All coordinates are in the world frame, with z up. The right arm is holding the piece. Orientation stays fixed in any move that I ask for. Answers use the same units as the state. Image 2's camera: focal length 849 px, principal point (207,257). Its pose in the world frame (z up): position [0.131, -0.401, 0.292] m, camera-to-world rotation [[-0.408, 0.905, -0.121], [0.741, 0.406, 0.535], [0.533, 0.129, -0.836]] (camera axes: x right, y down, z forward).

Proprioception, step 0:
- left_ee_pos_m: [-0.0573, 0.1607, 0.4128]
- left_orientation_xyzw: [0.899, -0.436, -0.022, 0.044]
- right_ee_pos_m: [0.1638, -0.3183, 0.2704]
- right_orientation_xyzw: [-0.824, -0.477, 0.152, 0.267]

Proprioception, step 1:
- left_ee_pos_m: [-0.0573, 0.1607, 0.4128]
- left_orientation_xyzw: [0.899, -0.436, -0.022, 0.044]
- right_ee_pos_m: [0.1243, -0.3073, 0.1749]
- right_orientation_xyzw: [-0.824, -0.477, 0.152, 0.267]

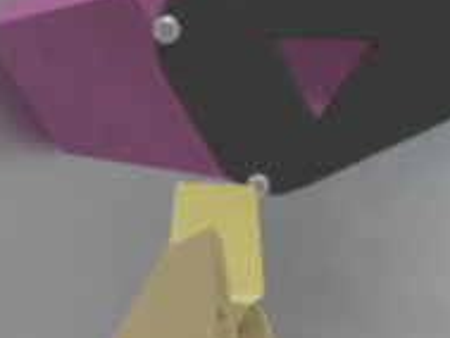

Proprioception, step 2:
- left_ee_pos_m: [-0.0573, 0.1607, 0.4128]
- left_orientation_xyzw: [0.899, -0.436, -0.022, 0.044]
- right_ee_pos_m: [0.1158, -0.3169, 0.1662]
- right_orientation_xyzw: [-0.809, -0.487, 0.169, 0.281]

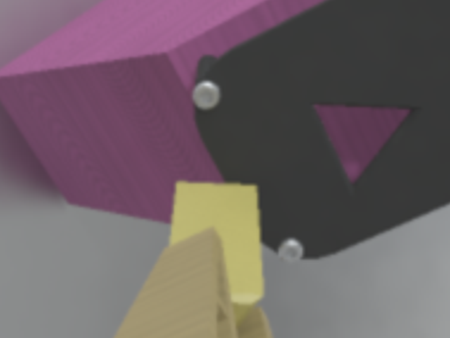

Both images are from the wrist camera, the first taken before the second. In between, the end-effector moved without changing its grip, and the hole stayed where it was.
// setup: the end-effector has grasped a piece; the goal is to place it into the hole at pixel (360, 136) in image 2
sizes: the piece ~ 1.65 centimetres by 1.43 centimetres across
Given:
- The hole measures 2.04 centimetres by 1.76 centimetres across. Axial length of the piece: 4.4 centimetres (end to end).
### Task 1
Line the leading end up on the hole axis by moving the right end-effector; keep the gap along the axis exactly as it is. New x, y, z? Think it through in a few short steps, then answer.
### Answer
Now at [0.1158, -0.3169, 0.1662]
Move by [-0.0227, 0.0127, 0.0205]
x: 0.1158 - 0.0227 = 0.0931
y: -0.3169 + 0.0127 = -0.3042
z: 0.1662 + 0.0205 = 0.1867
Final answer: [0.0931, -0.3042, 0.1867]
